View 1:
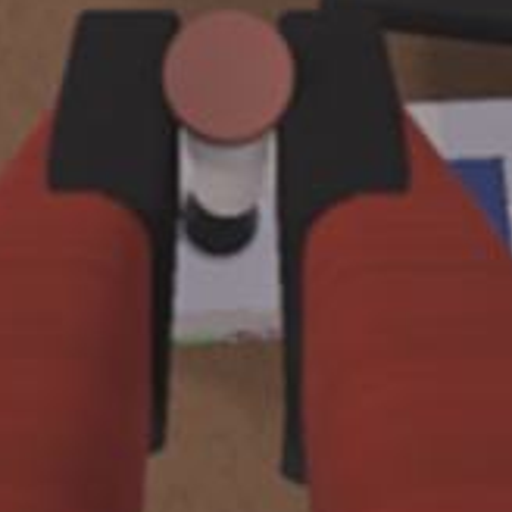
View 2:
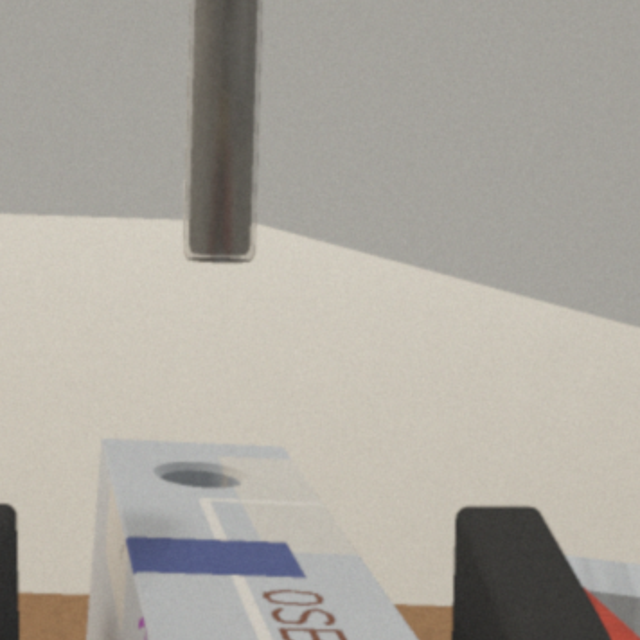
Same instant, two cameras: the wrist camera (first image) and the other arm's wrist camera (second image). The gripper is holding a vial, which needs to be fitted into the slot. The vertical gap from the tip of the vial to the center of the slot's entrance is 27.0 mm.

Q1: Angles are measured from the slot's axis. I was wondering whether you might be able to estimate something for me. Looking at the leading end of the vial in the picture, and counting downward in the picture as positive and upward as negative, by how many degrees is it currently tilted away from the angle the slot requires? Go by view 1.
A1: -3°
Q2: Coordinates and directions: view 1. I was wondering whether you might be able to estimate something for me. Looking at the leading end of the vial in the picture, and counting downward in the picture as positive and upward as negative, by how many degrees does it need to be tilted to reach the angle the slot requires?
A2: +3°
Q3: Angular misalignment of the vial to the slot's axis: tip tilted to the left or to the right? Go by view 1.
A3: Right
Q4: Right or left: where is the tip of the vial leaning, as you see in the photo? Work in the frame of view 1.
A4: right
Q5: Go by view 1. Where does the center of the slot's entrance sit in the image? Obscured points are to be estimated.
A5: (220, 216)
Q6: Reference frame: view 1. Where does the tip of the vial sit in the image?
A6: (228, 177)
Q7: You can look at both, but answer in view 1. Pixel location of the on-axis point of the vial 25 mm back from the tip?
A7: (228, 145)
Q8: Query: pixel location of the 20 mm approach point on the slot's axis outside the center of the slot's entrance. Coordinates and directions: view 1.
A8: (226, 188)
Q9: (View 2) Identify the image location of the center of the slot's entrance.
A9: (201, 474)
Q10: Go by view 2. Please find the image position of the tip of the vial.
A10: (219, 260)
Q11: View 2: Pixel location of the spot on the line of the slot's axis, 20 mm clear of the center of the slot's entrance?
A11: (214, 316)
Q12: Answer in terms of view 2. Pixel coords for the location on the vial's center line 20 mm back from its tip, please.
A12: (223, 95)
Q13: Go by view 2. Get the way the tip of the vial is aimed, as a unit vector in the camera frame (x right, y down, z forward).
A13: [-0.03, 1.00, 0.09]
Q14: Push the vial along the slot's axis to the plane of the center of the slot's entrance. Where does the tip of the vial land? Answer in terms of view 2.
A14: (201, 474)
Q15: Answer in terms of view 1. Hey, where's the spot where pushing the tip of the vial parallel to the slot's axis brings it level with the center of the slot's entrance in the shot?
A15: (220, 215)
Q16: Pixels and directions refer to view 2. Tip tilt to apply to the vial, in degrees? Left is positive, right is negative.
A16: +3°
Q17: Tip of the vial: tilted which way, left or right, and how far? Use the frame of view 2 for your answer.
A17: 3° to the right
